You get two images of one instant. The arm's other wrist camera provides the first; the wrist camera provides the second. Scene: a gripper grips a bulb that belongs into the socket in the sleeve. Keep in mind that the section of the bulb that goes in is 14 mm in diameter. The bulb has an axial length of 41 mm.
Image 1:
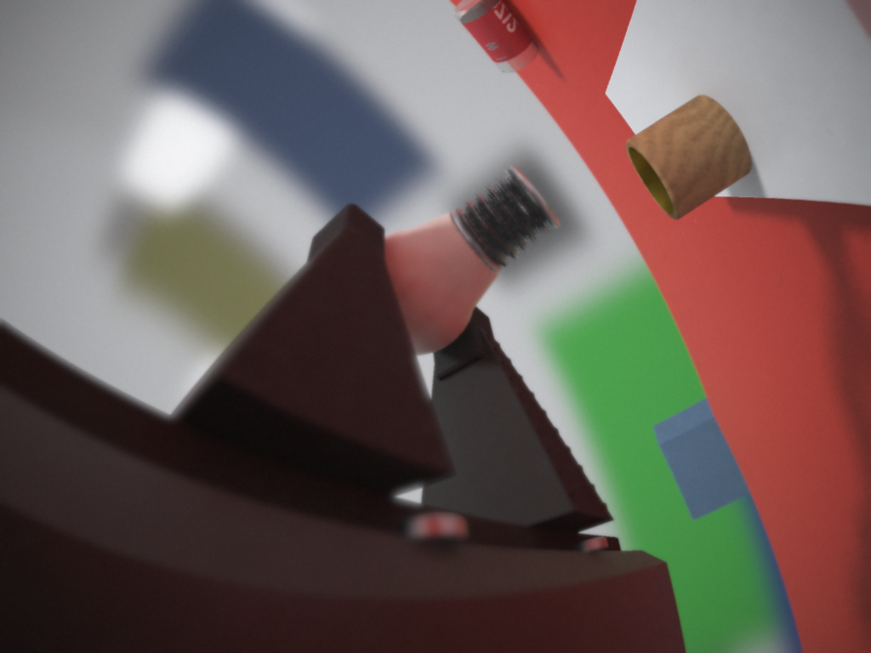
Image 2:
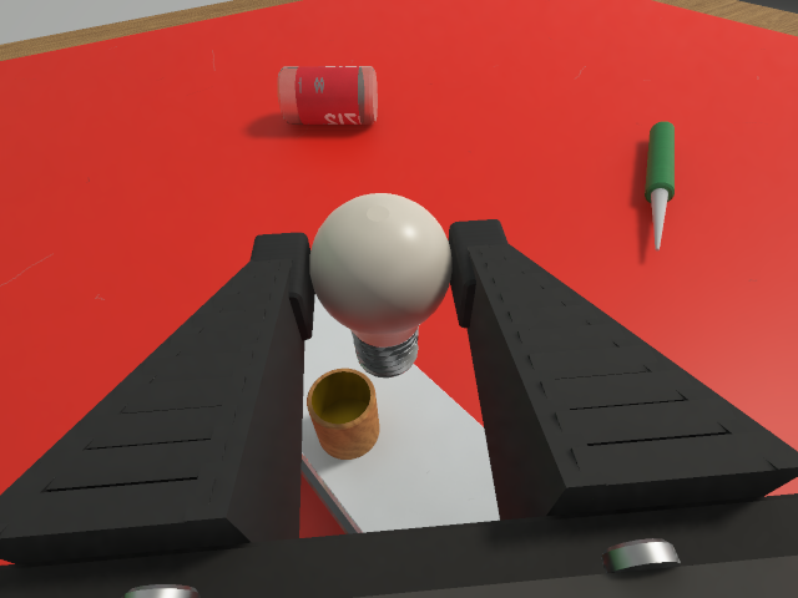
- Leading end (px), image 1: (537, 194)
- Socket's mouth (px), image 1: (651, 180)
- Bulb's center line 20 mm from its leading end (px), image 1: (449, 263)
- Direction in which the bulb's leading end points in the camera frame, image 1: [0.74, -0.56, -0.37]
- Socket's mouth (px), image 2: (341, 396)
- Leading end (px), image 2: (386, 351)
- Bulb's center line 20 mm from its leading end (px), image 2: (383, 297)
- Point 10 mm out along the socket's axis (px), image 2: (336, 375)
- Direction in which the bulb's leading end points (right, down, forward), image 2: [0.01, 0.59, 0.81]
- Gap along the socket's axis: 20.1 mm
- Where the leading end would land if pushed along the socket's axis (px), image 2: (390, 397)
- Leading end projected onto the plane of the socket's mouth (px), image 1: (631, 132)
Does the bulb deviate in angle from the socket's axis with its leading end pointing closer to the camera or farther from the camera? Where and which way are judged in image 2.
Farther
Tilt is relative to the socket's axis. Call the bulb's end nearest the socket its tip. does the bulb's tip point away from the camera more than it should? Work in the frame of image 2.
yes
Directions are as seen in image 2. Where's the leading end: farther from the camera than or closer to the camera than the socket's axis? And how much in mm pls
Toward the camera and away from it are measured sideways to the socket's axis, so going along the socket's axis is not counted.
2.7 mm closer
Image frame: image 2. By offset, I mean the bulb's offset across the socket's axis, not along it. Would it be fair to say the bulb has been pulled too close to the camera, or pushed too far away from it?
pulled
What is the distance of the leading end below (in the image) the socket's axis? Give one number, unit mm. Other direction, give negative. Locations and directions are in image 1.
-9.1
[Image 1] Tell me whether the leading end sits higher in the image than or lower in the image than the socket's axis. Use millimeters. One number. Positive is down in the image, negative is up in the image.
-9.1
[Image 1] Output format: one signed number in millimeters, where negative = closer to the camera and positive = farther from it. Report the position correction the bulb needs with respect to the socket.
8.8
